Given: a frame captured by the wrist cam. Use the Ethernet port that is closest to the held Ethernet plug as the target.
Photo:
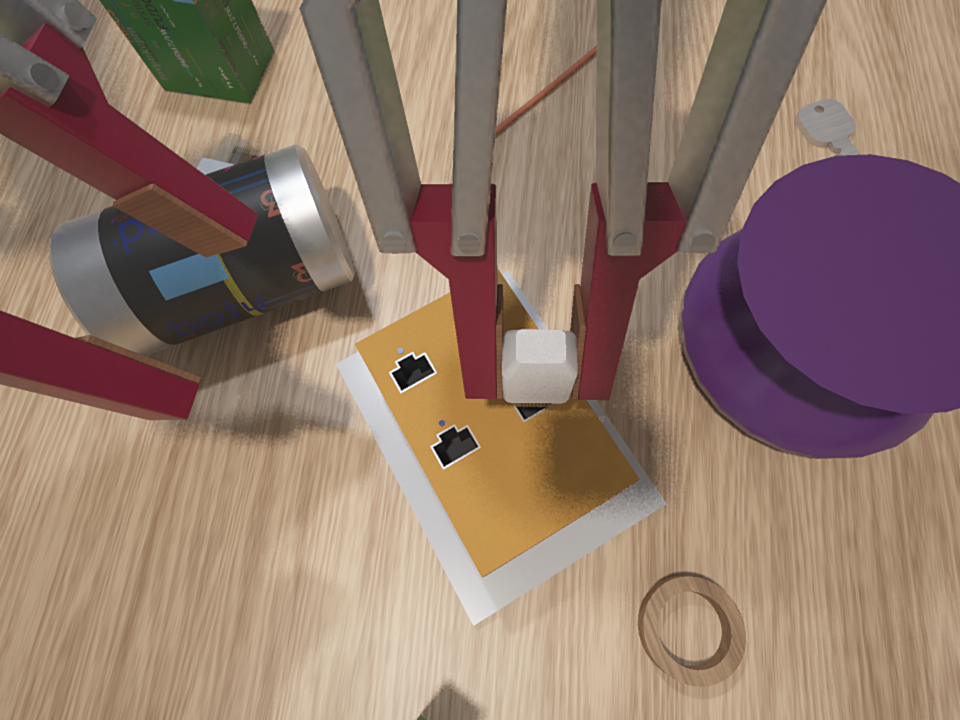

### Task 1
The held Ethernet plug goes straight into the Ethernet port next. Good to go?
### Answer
No. Twist the held Ethernet plug 32° anticlockwise, as seen from its top. Shift the held Ethernet plug 0.6 mm to the right and 1.6 mm further from the camera. Then guide it straight in.
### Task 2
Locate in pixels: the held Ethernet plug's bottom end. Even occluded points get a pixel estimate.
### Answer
[533, 396]
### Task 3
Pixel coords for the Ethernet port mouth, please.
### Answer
[534, 400]
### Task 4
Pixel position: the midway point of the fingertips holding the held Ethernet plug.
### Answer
[536, 376]
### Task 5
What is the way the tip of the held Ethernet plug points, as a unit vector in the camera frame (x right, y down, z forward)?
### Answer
[0.05, 0.33, 0.94]
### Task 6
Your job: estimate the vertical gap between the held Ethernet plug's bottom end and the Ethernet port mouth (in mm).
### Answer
10.4 mm
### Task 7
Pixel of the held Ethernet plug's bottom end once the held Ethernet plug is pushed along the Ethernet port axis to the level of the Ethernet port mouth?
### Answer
[532, 405]
